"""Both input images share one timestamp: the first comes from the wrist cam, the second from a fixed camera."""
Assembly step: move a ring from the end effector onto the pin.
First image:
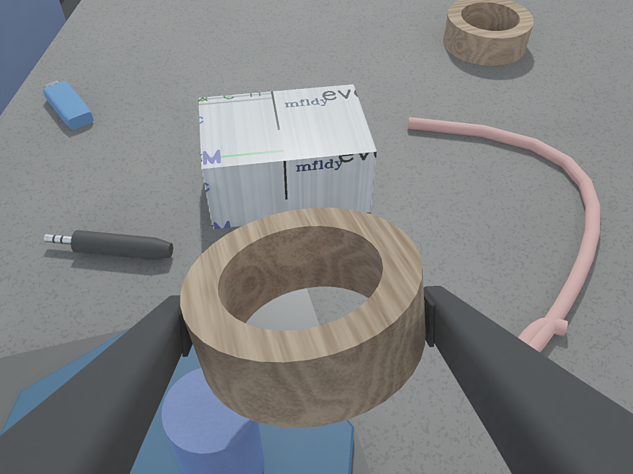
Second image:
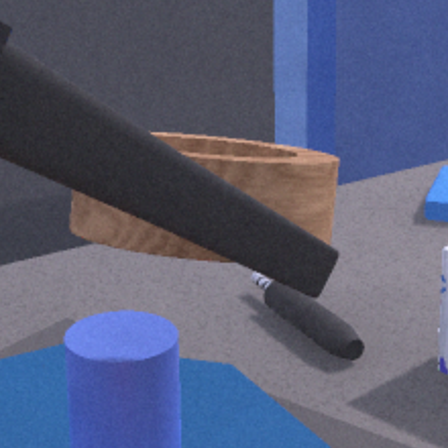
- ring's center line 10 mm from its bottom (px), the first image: (305, 302)
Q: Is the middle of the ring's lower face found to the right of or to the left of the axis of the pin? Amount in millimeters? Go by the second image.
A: 16.6 mm right
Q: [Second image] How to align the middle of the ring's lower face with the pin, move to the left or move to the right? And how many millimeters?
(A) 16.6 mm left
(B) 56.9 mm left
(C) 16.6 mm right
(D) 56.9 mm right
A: A
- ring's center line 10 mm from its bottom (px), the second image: (204, 189)
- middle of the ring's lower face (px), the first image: (312, 335)
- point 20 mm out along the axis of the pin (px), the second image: (117, 250)
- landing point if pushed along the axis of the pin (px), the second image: (202, 381)
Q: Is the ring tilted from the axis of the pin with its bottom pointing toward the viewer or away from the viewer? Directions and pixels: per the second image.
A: toward
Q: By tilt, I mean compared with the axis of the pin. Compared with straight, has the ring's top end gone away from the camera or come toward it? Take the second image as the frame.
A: Away
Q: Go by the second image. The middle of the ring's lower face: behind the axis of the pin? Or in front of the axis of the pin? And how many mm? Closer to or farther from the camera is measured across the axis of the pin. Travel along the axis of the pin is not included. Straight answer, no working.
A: 21.7 mm in front
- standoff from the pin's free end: 30.9 mm
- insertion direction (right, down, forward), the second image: [0.03, 0.94, 0.33]
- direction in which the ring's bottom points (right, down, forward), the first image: [0.14, 0.82, 0.56]
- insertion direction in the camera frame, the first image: [0.00, 0.67, 0.74]
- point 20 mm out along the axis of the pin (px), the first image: (198, 369)
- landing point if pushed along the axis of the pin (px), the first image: (312, 399)
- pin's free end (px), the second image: (121, 335)
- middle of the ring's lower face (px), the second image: (199, 239)
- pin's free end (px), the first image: (208, 407)
